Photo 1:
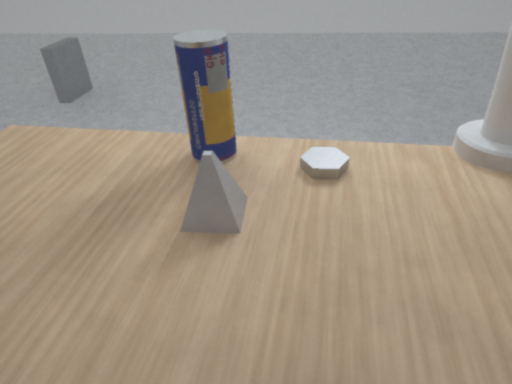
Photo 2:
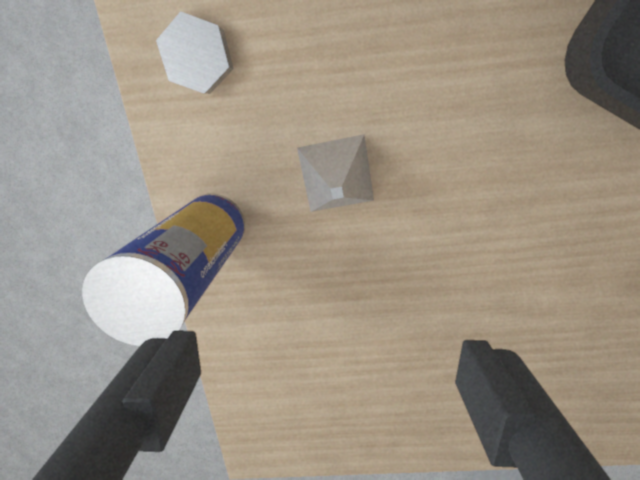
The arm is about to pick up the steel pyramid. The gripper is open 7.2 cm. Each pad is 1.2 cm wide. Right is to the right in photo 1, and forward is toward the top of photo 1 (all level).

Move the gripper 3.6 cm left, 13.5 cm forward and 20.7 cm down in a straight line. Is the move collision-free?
No
